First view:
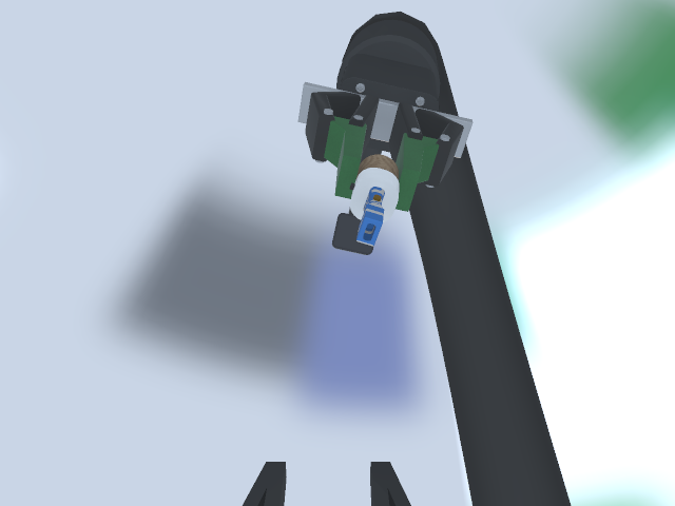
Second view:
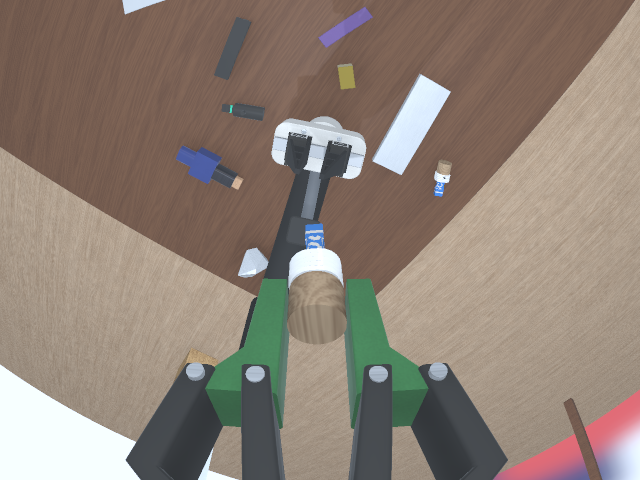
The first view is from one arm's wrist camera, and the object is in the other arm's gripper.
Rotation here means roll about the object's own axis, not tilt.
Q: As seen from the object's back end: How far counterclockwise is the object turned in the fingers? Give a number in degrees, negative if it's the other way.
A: 5
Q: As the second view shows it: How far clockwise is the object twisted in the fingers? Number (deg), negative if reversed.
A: -5
